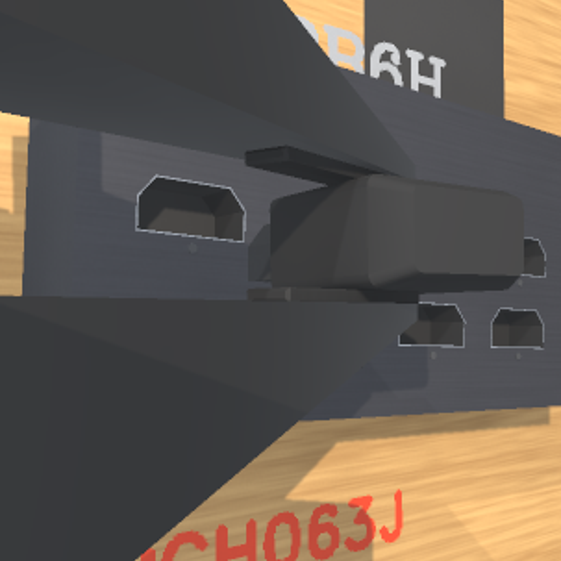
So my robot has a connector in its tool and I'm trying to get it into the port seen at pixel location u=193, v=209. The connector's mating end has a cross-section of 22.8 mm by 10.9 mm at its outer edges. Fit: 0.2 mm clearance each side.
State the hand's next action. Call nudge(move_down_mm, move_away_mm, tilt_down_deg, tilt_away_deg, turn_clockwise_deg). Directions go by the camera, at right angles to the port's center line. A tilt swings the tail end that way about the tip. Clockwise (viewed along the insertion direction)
nudge(-13.2, -7.3, 0, 1, 3)
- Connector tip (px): (300, 255)
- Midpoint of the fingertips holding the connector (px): (401, 244)
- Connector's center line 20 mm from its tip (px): (358, 247)
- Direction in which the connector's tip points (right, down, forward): [-0.67, 0.00, 0.74]
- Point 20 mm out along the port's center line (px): (237, 197)
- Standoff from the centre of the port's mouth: 26 mm
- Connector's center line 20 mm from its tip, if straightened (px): (359, 247)
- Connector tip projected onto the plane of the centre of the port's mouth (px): (238, 263)
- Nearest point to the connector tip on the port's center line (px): (252, 193)
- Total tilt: 0.8°
